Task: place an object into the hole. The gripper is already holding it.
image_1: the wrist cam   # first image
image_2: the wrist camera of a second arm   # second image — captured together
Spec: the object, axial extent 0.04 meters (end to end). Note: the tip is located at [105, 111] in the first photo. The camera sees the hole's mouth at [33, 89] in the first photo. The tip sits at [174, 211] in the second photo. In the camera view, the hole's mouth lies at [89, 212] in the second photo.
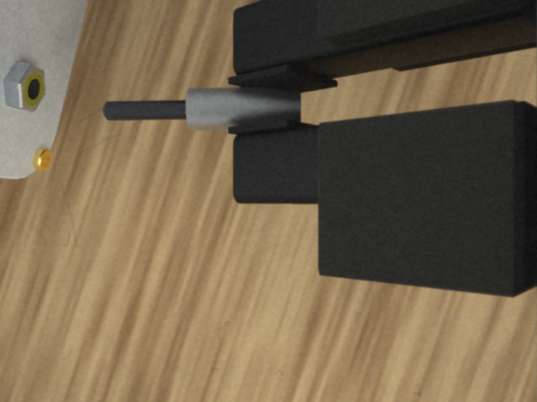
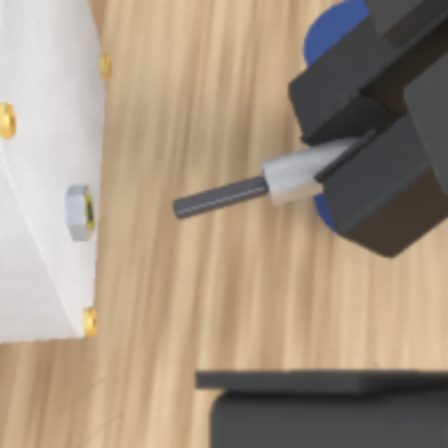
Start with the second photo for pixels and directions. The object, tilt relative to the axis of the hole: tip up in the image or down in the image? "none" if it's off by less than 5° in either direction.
down

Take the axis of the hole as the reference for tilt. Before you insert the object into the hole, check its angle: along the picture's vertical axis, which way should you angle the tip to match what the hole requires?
Up

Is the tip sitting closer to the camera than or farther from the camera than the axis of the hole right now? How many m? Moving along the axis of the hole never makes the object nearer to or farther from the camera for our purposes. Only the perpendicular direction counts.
0.000 m

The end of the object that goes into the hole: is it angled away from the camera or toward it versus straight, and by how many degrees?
Toward the camera, 8°
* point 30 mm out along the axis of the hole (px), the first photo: [171, 122]
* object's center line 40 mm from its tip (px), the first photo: [298, 107]
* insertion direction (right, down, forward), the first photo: [-0.97, -0.24, 0.07]
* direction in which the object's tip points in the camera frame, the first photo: [-1.00, 0.00, 0.09]
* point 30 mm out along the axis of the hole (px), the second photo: [249, 200]
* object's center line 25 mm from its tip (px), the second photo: [302, 173]
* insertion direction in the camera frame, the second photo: [-1.00, 0.07, 0.07]
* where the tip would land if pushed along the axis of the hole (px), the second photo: [90, 217]
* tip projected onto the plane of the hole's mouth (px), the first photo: [34, 93]
